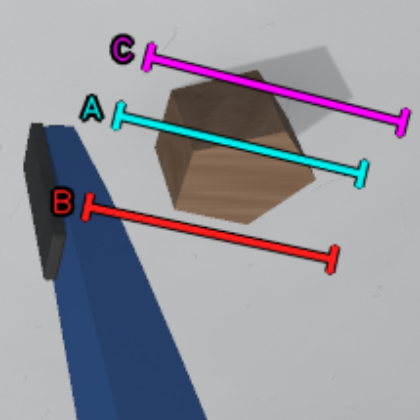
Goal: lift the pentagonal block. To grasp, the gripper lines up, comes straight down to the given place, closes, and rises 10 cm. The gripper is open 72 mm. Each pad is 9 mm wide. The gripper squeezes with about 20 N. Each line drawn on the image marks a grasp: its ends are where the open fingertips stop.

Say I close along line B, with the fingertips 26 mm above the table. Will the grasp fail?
Yes.
